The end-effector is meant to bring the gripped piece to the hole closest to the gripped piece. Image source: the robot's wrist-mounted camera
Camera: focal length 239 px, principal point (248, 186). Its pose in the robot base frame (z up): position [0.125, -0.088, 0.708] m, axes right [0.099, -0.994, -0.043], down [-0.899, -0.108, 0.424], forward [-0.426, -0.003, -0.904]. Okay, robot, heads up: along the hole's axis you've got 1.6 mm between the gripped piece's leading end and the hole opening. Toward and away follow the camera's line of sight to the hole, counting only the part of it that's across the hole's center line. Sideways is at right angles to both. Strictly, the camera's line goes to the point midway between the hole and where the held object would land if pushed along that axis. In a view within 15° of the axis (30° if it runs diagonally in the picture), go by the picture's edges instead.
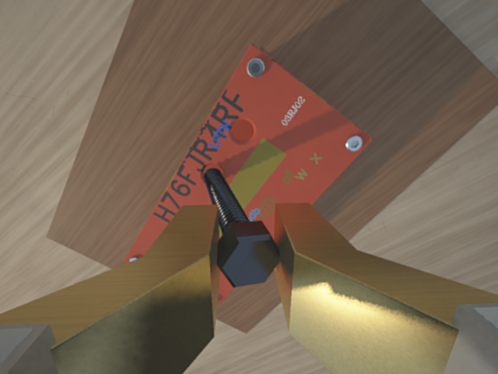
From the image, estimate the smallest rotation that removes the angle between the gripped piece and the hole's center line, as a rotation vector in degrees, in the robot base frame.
[-18, -5, 0]

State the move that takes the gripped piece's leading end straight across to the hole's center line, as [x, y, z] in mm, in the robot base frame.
[-0.1, 0.2, 0.0]

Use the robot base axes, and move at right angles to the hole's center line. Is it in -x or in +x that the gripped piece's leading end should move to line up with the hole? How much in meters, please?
-x, 0.0001 m
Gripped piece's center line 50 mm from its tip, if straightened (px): (172, 261)
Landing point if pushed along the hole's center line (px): (213, 174)
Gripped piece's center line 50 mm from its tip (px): (244, 246)
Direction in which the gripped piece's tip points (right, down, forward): [-0.28, -0.36, 0.89]
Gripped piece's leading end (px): (212, 176)
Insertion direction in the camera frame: [0.04, -0.42, 0.90]
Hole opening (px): (213, 175)

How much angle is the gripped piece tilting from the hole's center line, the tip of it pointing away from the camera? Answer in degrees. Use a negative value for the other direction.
11

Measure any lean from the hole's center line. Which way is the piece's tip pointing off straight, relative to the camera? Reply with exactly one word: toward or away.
away
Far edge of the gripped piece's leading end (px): (209, 184)
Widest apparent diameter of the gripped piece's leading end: 19 px
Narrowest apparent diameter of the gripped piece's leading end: 17 px
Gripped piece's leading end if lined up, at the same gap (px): (212, 176)
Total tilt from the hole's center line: 19°
